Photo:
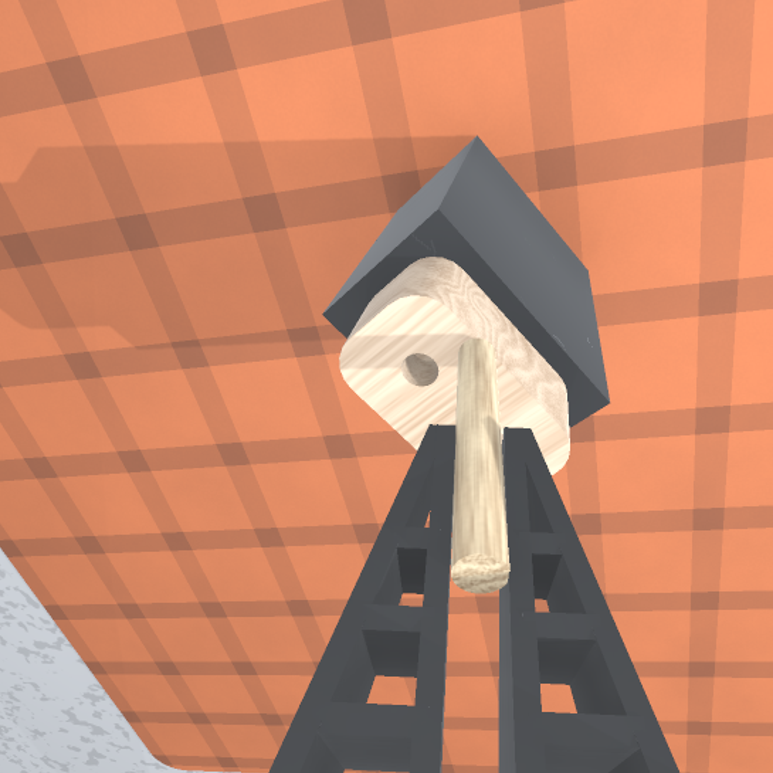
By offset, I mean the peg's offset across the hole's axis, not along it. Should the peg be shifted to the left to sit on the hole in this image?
Yes
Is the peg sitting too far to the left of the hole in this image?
No
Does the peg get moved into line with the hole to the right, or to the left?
left
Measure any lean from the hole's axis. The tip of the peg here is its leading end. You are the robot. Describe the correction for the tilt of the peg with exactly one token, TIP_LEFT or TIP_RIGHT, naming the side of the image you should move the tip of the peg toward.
TIP_RIGHT
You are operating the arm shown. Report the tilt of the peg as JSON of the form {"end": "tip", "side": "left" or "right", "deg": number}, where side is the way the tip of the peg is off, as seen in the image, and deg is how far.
{"end": "tip", "side": "left", "deg": 6}
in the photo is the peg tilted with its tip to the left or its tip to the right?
left
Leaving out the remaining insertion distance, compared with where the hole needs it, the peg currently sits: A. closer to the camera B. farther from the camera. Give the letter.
A
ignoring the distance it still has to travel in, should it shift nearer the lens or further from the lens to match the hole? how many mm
further from the lens, 6.7 mm
